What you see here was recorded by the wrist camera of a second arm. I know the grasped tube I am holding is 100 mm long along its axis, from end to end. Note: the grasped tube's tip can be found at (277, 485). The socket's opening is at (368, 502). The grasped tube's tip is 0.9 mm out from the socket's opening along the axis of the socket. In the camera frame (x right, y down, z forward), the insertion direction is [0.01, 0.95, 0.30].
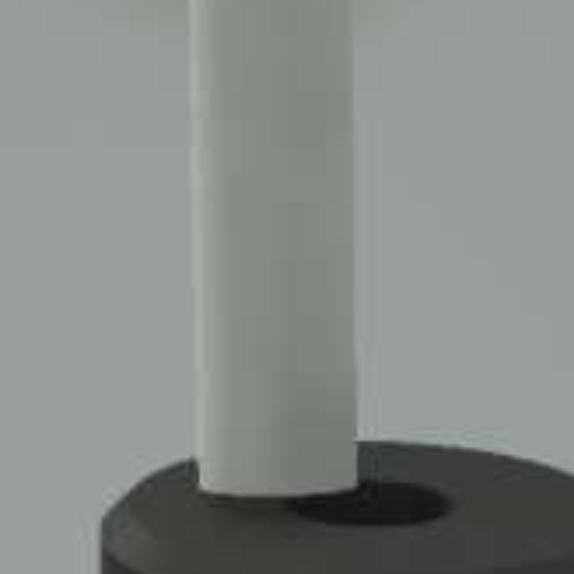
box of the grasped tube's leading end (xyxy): [199, 476, 356, 495]
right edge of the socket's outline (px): (454, 504)
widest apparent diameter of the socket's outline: 171 px
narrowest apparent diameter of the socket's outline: 47 px
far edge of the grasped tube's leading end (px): (280, 476)
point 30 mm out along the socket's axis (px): (381, 54)
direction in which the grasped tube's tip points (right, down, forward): [0.02, 0.99, 0.15]
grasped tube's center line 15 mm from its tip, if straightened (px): (280, 269)
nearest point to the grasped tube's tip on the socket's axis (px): (369, 489)
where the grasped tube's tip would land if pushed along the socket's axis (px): (277, 498)
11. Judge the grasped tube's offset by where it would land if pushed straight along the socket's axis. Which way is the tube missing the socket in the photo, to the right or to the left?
It's missing it to the left.
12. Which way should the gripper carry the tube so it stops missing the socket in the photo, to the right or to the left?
It should carry it to the right.
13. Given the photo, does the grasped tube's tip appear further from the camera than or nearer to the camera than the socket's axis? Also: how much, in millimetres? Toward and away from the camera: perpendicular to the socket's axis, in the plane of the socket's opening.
0.6 mm further
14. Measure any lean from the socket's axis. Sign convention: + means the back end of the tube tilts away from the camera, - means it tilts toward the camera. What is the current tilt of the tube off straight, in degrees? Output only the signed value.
+9
